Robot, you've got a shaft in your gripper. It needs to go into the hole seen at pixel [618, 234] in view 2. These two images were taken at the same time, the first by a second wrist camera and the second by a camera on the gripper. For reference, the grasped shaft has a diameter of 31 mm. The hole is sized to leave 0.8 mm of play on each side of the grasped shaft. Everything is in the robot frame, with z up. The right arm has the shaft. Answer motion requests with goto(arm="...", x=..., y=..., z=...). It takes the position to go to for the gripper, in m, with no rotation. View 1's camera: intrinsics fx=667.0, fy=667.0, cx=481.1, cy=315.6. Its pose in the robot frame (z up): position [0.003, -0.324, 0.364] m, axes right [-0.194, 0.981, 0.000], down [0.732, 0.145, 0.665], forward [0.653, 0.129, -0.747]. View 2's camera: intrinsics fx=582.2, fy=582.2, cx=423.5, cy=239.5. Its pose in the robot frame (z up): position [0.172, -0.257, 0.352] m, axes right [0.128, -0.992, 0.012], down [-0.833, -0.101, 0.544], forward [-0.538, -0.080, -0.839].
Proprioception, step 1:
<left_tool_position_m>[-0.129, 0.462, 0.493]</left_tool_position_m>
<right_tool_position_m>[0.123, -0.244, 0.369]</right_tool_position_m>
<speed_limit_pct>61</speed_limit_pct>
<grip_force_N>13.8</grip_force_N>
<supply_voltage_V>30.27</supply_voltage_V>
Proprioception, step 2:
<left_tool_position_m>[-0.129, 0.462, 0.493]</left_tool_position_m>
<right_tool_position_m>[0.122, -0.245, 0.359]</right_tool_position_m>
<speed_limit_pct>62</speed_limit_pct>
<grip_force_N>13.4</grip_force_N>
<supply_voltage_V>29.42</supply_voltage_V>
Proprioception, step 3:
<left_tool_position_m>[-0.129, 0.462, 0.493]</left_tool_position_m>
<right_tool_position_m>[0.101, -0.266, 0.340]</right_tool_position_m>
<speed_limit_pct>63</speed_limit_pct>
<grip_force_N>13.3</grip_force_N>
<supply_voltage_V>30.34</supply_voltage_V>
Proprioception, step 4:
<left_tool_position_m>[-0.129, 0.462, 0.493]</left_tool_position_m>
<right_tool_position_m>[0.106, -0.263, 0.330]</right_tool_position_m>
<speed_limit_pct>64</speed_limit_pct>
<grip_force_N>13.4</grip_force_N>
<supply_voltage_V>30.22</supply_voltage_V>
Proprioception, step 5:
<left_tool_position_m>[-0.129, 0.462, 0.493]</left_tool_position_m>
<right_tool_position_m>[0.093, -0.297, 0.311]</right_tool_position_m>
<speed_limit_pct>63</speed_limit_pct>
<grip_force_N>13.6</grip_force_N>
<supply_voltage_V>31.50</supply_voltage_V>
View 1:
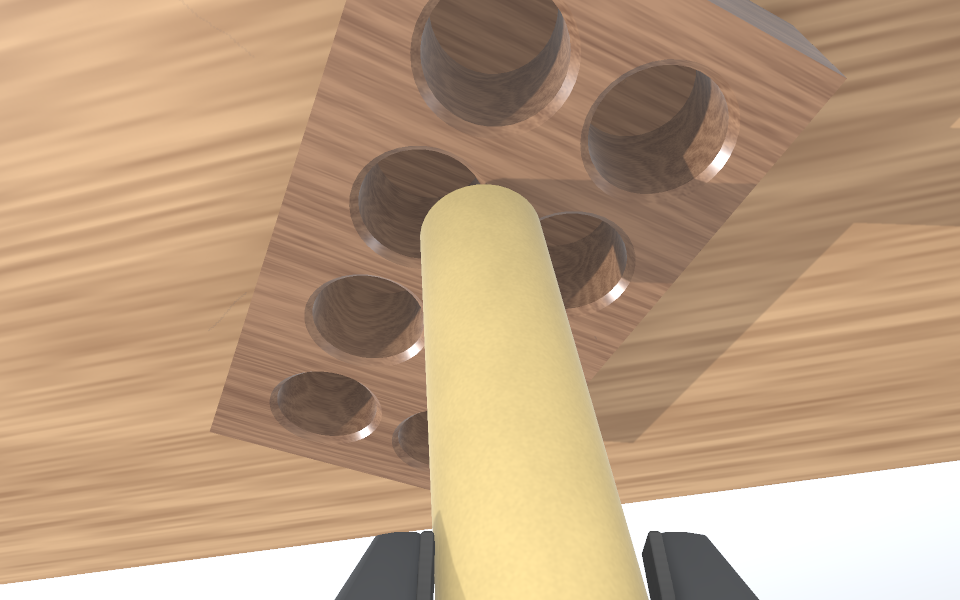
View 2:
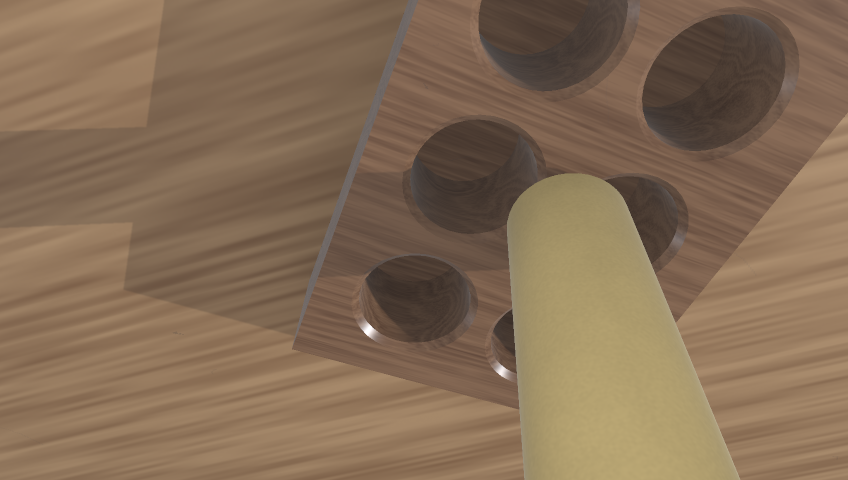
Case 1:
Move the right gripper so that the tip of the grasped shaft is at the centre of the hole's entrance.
goto(arm="right", x=0.090, y=-0.313, z=0.310)

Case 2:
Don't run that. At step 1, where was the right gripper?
[0.123, -0.244, 0.369]

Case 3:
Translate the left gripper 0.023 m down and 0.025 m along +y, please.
goto(arm="left", x=-0.129, y=0.487, z=0.470)
